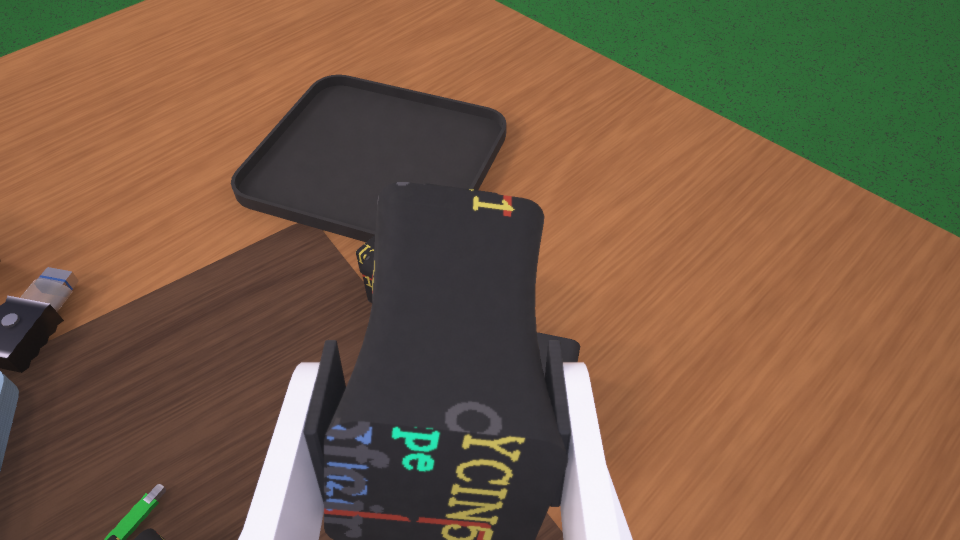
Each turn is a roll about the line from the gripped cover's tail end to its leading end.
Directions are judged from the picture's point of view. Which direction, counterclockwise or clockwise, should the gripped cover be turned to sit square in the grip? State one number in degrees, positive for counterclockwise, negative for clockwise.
9
